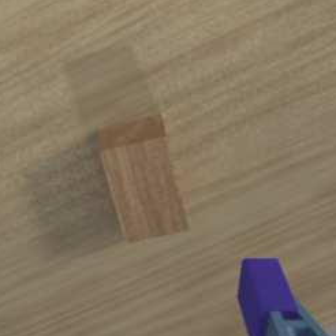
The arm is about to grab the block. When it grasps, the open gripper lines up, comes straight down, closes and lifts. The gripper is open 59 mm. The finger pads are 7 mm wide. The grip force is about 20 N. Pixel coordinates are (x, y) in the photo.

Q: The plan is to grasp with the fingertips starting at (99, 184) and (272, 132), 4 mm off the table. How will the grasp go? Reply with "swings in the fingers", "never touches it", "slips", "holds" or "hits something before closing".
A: holds
